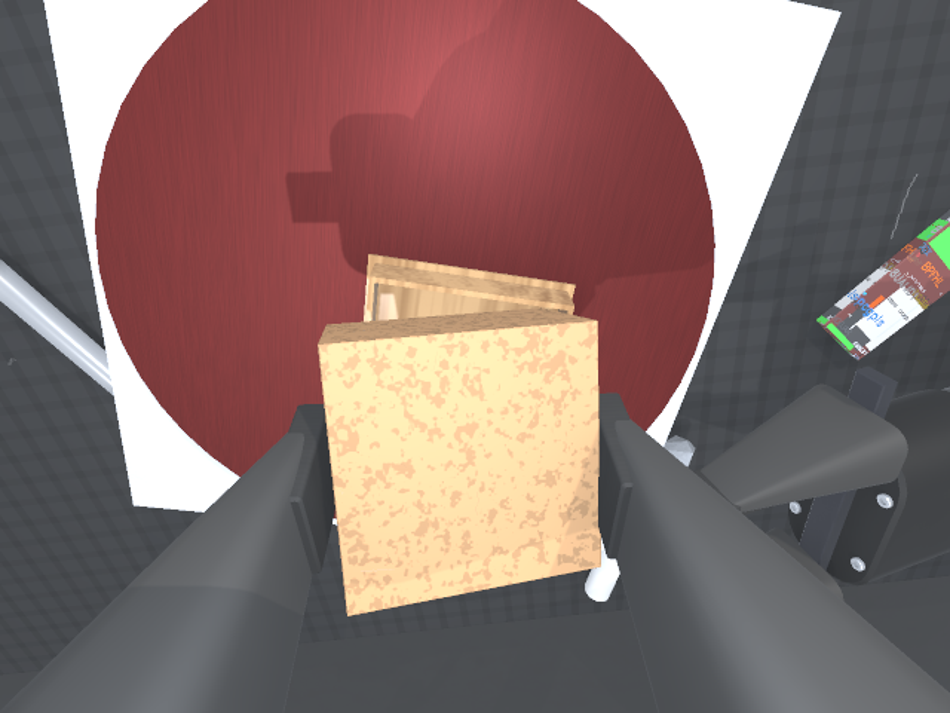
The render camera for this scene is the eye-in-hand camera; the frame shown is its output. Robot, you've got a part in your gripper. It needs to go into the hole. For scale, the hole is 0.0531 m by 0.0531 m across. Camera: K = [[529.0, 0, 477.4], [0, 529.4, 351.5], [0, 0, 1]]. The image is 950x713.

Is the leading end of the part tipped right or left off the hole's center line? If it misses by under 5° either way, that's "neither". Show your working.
Leading end at (445, 419)
20 mm back along its center line: (463, 449)
If it were straight, that would be at (443, 479)
The difference has a component of 19.5 px right
At about 5.23 px/mm, that's 19.5 / 5.23 = 3.7 mm
Its rear end leans asin(3.7 / 20) = 11° that way, so its leading end points left
Final answer: Left

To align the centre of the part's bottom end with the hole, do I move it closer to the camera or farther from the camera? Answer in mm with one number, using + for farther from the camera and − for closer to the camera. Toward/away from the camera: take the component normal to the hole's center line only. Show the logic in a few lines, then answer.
Leading end at (445, 419), hole at (458, 380)
Gap along the axis ≈ 34.8 mm
Pushed straight in, it lands at (448, 348)
Its miss has a component of 31.4 px closer to the camera
Scale that way ≈ 3.02 px/mm
Offset = 31.4 / 3.02 = 10.4 mm
Final answer: 10.4

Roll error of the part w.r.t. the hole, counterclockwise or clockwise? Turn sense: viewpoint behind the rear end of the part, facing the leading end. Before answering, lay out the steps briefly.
Across its leading end, its midline runs from (337, 432) to (544, 407)
Matched to the hole, that would run from (337, 413) to (543, 425)
So it's rolled about 10° counterclockwise
Final answer: Counterclockwise

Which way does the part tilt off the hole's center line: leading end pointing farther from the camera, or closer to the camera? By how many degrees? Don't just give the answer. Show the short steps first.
Leading end at (445, 419)
20 mm back along its center line: (463, 449)
If it were straight, that would be at (443, 479)
The difference has a component of 25.9 px closer to the camera
At about 4.11 px/mm, that's 25.9 / 4.11 = 6.3 mm
Its rear end leans asin(6.3 / 20) = 18° that way, so its leading end points farther from the camera
Final answer: Farther, 18°

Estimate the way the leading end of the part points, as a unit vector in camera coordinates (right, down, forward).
[-0.23, -0.16, 0.96]

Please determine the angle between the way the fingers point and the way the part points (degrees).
26°
